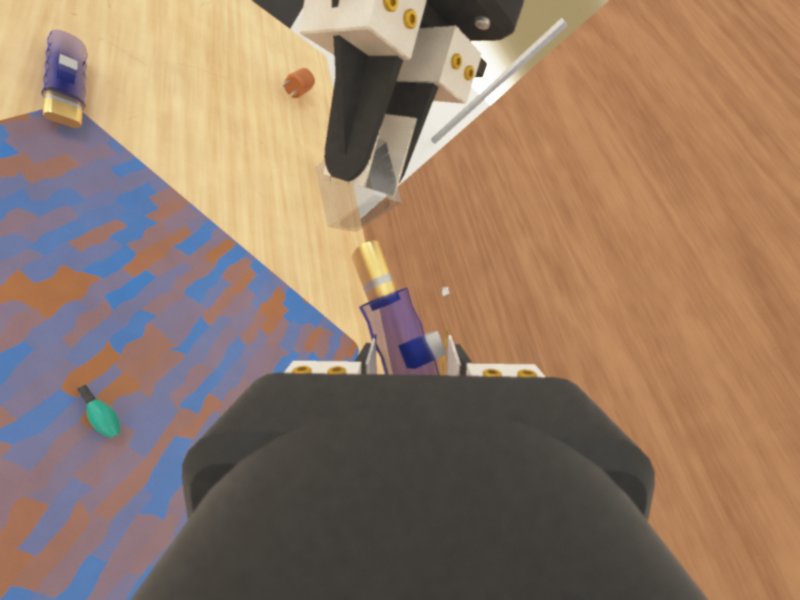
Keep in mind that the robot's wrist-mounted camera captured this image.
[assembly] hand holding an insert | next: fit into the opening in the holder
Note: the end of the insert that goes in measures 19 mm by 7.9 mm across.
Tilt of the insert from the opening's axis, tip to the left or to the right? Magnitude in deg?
8° left

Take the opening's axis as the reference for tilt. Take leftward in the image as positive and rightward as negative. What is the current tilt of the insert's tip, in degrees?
8°

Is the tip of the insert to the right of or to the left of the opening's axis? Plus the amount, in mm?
2.8 mm left

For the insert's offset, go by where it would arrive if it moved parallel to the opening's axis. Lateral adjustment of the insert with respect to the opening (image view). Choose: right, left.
Right

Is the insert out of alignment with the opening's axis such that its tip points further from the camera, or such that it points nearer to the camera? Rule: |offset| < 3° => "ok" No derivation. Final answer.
nearer

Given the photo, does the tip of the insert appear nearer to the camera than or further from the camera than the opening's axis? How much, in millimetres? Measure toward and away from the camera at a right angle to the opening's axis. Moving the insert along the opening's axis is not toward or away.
2.7 mm further

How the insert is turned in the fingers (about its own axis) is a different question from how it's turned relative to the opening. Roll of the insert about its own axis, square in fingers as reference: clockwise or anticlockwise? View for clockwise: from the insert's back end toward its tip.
clockwise

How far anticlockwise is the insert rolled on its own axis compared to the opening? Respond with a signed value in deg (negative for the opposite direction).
+33

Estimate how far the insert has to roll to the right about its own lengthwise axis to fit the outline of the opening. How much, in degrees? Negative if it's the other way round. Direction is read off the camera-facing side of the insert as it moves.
+33

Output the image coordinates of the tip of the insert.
(363, 248)

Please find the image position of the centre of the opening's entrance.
(364, 215)

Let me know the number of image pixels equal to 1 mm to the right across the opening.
2.8

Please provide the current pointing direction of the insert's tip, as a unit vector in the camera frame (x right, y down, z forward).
[-0.36, -0.93, 0.01]

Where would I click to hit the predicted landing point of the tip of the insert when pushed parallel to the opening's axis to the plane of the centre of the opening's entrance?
(357, 220)
